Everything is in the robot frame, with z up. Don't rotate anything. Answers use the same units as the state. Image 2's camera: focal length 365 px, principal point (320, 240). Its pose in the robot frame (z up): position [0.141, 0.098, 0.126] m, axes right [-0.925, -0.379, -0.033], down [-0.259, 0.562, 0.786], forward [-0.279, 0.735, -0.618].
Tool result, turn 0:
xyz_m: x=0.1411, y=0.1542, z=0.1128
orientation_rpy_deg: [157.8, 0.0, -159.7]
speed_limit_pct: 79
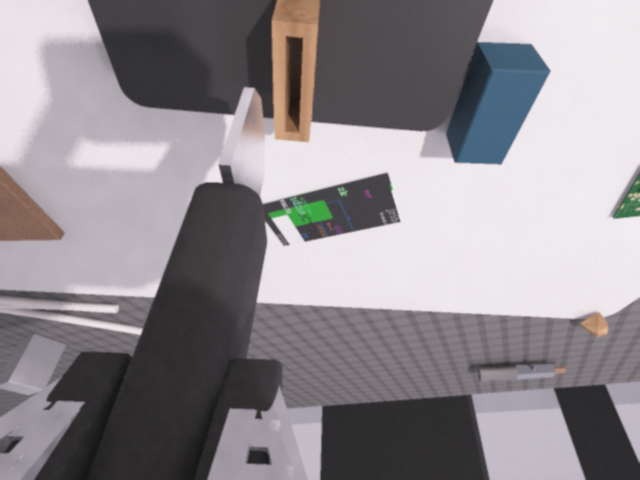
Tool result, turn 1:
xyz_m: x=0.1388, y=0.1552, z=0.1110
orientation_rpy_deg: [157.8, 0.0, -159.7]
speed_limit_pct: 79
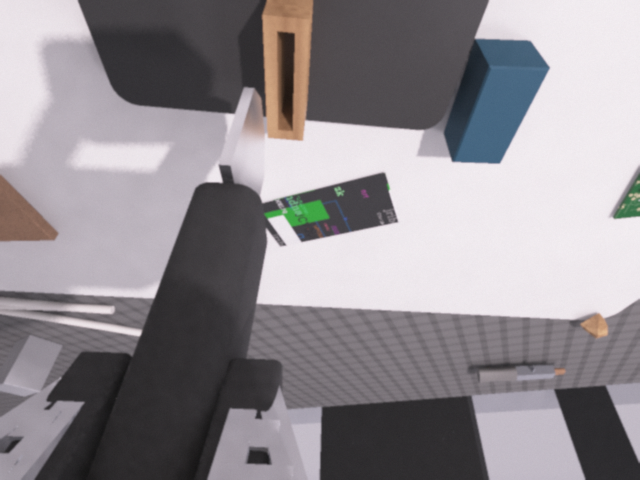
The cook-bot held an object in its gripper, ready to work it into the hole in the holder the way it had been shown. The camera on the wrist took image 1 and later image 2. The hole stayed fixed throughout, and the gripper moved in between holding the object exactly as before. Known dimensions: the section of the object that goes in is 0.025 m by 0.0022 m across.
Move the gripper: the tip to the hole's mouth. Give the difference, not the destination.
x=-0.0042, y=-0.0044, z=-0.0101
